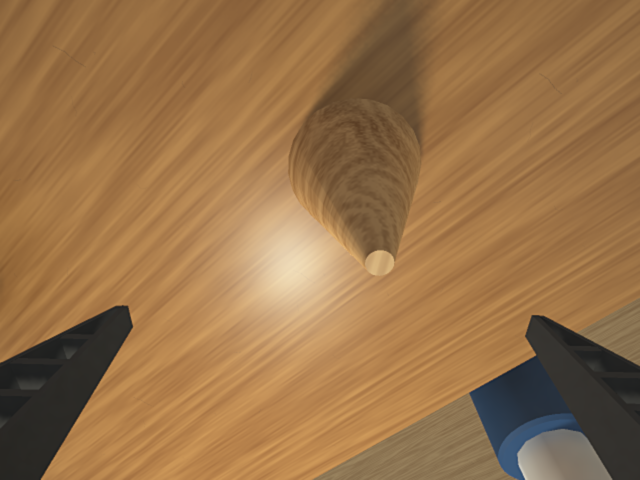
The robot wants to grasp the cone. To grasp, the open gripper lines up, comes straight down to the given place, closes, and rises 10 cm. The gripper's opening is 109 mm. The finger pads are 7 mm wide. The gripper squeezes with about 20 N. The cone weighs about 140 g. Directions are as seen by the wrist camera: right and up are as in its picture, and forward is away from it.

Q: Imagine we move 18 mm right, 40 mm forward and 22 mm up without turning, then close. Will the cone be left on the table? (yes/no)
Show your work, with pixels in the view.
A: Open fingertips: (229, 235) and (517, 242)
Their height above the table: 101 mm
Way in: clear.
The fingers overlap it by 18 mm from their tips.
Width at the pads: 20 mm
Once gripped, the pads press on it about 15° from head-on.
Weight: about 140 g
Center of mass: (358, 185), 1 mm horizontally from the middle of where it's gripped
The pads can hold that.
Answer: no

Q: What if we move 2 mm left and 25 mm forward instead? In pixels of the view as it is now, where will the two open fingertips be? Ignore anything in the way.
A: (161, 301) and (482, 309)

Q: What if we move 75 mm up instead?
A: (130, 41) and (528, 50)

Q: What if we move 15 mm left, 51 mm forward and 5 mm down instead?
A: (155, 302) and (421, 308)

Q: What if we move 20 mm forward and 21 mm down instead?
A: (161, 367) and (494, 375)

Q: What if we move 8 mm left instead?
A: (100, 316) and (498, 325)

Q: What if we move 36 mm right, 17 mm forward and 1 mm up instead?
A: (269, 301) and (610, 309)

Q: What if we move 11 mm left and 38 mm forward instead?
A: (153, 295) and (443, 302)
